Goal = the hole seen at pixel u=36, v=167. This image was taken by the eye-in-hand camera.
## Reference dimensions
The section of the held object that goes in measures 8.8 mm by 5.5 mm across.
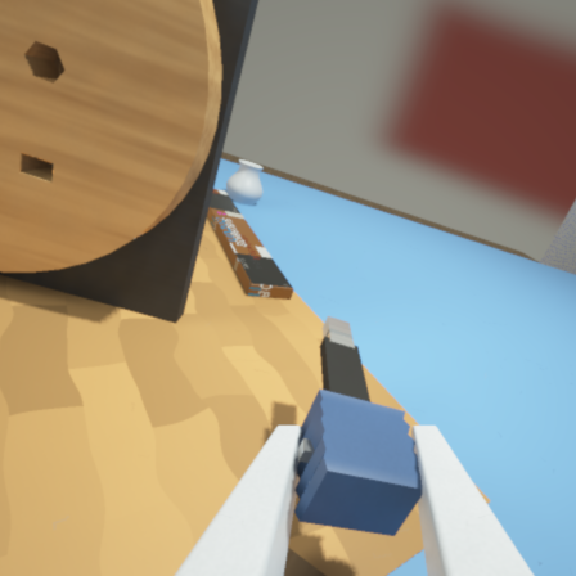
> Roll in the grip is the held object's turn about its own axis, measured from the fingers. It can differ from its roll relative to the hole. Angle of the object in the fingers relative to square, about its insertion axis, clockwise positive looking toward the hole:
+24°
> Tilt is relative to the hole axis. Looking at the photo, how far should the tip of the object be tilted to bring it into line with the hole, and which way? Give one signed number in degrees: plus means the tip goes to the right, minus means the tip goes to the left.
4°
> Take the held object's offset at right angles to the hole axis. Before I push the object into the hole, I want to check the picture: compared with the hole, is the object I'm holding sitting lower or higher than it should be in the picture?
lower
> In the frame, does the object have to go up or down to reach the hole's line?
It has to go up in the frame.
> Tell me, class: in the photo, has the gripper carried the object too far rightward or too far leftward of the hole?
It has carried it too far rightward.
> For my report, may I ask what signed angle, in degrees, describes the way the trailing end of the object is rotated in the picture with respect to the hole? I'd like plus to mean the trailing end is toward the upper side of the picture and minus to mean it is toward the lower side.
-2°
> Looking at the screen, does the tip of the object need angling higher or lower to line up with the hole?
Lower
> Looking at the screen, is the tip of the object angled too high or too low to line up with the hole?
Too high
